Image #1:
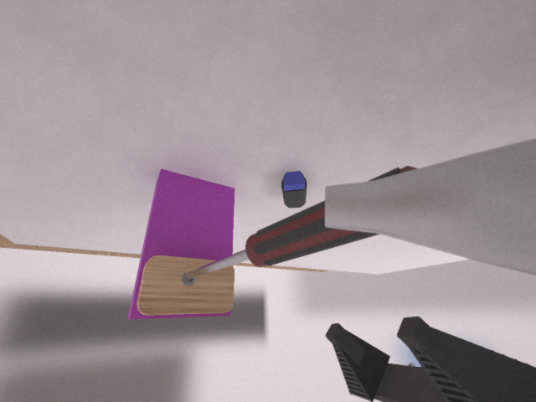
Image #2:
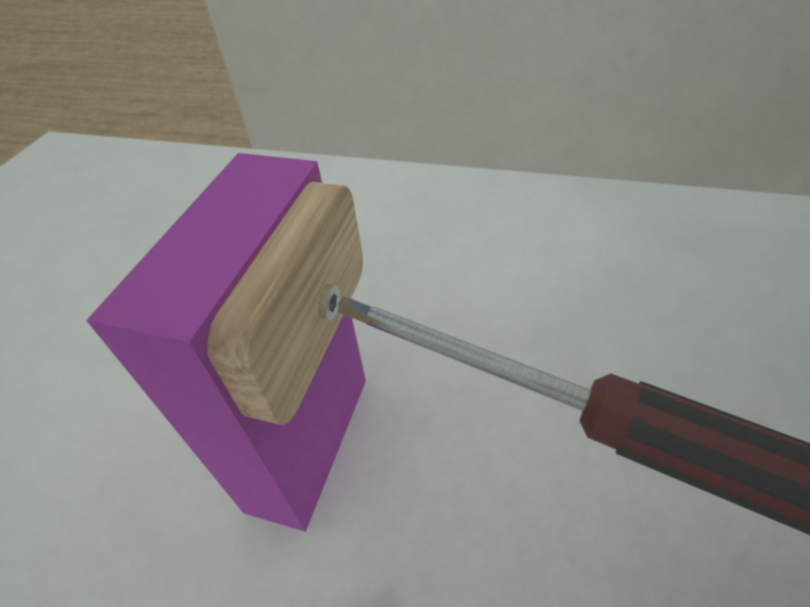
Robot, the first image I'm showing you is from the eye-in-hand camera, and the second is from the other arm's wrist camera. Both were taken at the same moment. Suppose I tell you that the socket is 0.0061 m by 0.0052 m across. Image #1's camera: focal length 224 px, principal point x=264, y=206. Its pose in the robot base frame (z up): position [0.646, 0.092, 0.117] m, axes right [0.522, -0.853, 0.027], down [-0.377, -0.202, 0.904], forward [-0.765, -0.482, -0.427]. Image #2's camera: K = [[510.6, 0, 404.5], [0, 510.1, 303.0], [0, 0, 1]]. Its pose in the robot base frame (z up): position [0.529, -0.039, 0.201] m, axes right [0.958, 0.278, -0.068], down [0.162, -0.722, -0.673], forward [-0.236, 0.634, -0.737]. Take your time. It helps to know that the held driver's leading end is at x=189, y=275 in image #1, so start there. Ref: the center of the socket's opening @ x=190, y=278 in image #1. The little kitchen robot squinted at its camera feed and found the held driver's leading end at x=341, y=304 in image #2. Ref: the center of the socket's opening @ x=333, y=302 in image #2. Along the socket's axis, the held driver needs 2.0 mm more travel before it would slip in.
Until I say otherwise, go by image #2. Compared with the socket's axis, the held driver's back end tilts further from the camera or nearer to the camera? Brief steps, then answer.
If it were straight, the held driver would be seen about 69° from end-on
It's seen about 64° from end-on
Its back end leans 69 - 64 = 5° nearer to the camera, so its tip points further from the camera
=> nearer

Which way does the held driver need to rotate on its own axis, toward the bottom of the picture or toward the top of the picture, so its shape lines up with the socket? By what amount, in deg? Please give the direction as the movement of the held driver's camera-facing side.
up, 13°

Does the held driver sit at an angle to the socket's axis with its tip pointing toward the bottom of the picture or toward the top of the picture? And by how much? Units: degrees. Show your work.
Tip at x=341, y=304
50 mm back along its center line: x=502, y=367
If it were straight, that would be at x=512, y=333
The difference has a component of 34.1 px toward the bottom of the picture
At about 3.73 px/mm, that's 34.1 / 3.73 = 9.1 mm
Its back end leans asin(9.1 / 50) = 10° that way, so its tip points toward the top of the picture
=> up, 10°
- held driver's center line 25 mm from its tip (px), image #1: x=207, y=269
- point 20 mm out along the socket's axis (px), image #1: x=198, y=274
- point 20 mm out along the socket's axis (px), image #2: x=398, y=314
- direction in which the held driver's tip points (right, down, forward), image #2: [-0.88, -0.33, 0.33]
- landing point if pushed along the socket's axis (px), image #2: x=335, y=303
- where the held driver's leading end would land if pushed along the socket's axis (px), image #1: x=188, y=276
